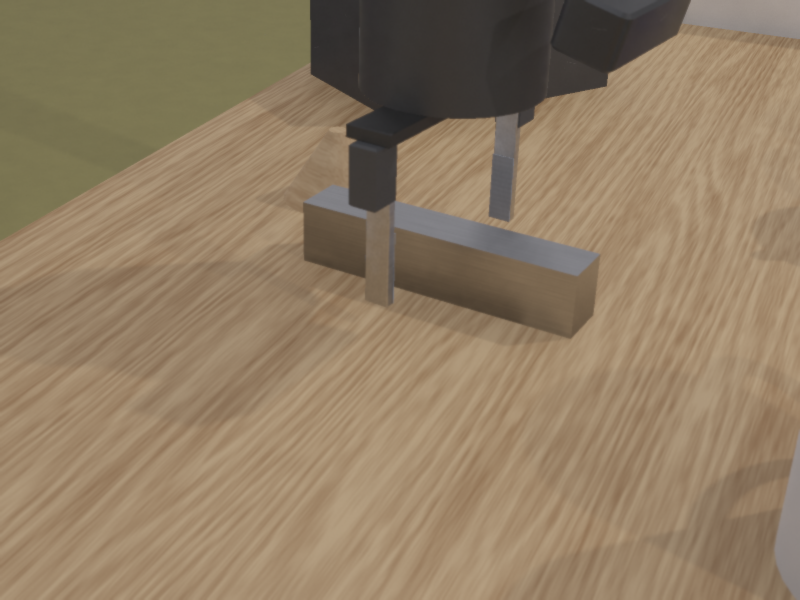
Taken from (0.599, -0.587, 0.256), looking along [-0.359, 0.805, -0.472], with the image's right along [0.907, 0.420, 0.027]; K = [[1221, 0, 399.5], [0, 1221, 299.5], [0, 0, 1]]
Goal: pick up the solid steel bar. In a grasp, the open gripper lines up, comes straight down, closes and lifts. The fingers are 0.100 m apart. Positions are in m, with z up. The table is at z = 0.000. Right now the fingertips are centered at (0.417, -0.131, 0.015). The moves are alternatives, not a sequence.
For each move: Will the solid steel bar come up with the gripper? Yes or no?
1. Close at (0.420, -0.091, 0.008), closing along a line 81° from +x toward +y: No
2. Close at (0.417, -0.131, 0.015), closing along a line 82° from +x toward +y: Yes
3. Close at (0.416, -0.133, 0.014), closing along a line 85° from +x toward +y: Yes
